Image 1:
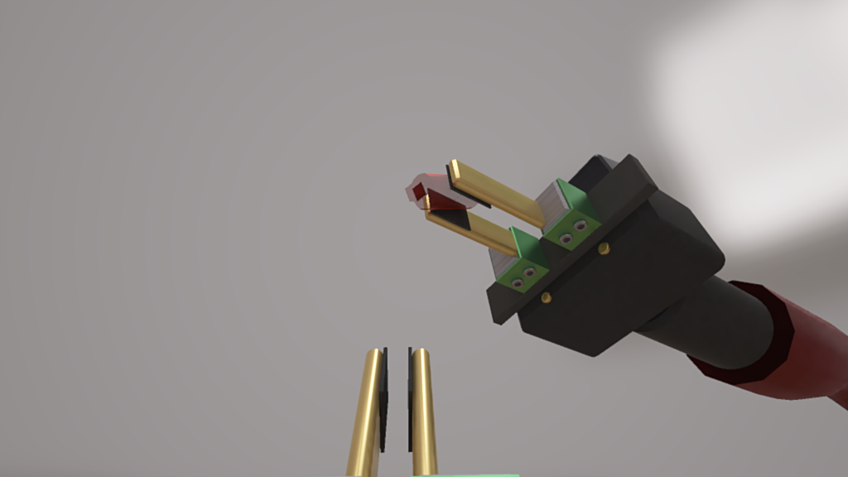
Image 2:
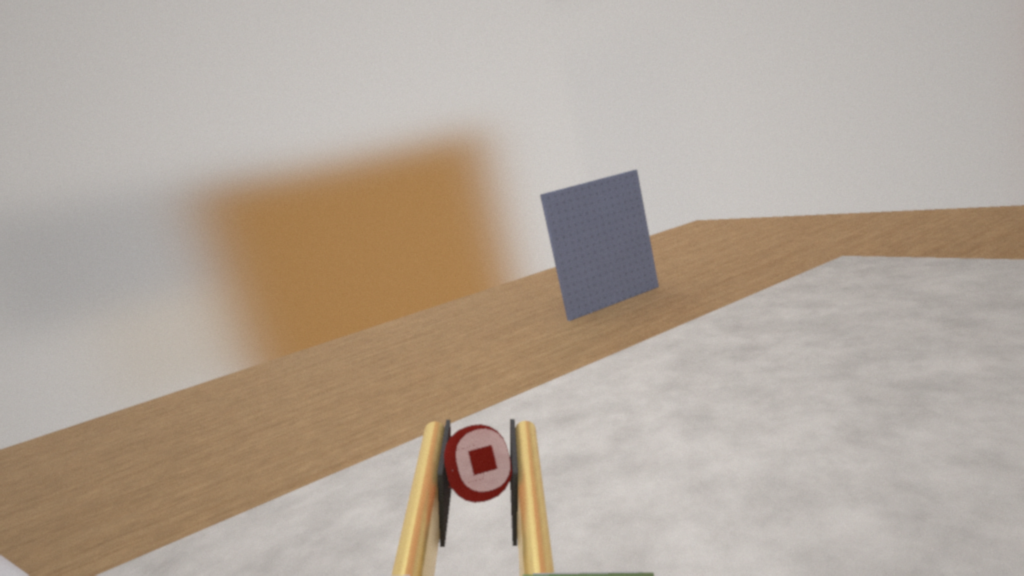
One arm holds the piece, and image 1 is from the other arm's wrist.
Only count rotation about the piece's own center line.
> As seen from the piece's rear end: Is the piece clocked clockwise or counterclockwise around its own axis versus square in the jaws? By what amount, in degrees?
Counterclockwise, 14°
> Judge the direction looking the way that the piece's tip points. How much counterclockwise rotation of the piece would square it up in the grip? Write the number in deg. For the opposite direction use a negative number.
-14
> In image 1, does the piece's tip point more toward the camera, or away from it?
Toward
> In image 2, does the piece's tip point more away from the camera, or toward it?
Away
